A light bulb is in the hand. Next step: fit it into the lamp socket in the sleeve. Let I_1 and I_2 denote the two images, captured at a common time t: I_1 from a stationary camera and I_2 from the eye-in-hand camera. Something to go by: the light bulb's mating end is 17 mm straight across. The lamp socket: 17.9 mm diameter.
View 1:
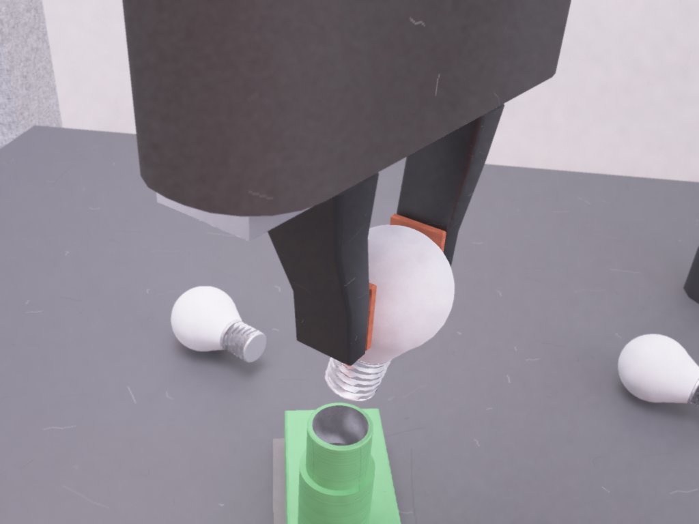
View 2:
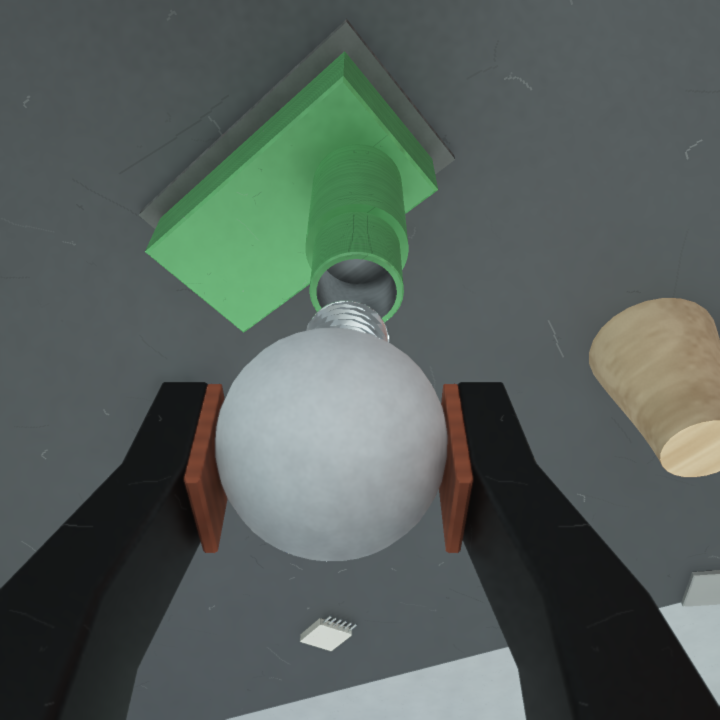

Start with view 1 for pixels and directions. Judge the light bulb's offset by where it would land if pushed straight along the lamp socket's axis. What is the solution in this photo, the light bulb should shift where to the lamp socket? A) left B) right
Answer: A
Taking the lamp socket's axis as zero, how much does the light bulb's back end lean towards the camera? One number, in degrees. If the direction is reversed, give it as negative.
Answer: 5
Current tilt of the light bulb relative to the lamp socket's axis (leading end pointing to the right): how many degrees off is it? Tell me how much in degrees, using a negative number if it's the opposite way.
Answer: -13
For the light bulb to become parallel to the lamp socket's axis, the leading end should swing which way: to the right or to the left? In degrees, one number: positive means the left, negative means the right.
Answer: -13
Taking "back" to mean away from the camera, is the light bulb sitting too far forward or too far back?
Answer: too far back
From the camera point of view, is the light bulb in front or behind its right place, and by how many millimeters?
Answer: Behind, 0.7 mm
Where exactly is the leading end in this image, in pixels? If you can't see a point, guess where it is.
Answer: [350, 381]
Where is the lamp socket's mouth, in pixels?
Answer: [340, 424]
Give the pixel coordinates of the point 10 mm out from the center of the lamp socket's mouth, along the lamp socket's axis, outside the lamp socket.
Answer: [342, 401]
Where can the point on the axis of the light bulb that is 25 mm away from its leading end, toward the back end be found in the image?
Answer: [375, 322]
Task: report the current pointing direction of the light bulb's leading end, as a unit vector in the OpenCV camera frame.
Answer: [-0.28, 0.77, 0.57]
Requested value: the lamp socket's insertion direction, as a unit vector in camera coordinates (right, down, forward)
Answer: [-0.06, 0.86, 0.51]
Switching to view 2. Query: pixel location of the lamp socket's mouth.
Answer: [356, 293]
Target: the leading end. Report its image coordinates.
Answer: [347, 337]
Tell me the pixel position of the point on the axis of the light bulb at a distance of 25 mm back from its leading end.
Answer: [338, 399]
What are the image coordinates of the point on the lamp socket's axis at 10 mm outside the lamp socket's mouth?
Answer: [356, 320]
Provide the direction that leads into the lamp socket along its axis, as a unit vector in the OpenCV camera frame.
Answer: [0.00, -0.65, 0.76]
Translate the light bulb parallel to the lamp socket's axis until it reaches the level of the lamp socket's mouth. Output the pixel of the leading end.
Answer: [348, 287]
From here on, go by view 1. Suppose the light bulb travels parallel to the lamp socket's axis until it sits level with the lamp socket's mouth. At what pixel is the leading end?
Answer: [347, 423]
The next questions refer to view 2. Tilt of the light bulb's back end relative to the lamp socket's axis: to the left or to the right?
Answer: Left
